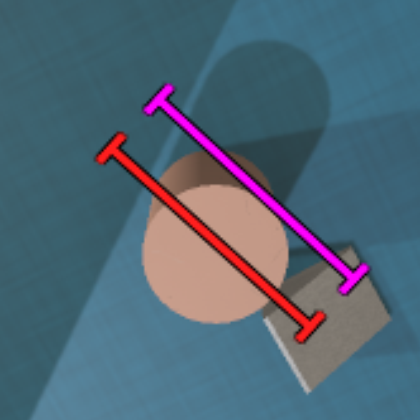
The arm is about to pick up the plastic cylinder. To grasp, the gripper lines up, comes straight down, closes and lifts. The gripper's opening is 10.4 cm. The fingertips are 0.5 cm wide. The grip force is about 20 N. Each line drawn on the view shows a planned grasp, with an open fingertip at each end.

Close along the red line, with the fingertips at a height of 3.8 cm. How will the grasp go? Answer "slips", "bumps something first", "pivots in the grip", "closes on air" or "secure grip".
secure grip
